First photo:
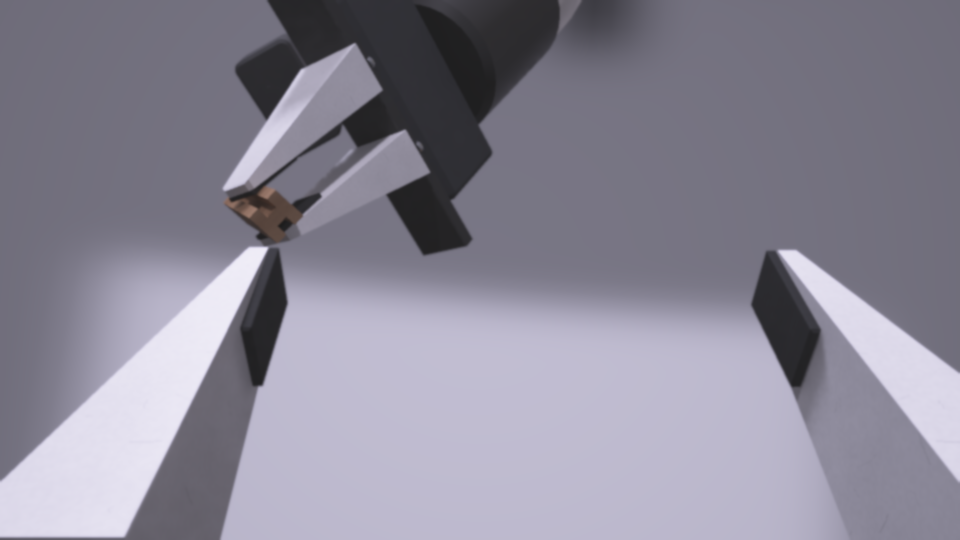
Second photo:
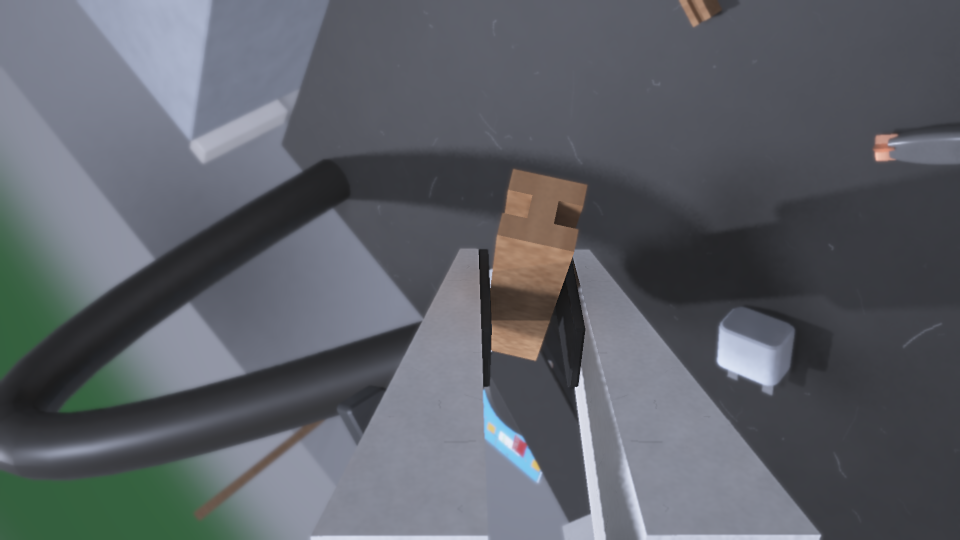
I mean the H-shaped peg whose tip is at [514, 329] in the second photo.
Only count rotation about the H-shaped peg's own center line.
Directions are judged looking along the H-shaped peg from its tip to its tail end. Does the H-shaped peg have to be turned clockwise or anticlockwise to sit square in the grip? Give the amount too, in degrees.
13° clockwise
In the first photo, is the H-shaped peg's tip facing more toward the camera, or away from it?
Toward
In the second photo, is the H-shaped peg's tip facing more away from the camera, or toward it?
Away
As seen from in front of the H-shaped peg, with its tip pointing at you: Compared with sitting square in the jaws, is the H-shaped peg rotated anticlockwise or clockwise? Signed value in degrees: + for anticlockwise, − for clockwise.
13
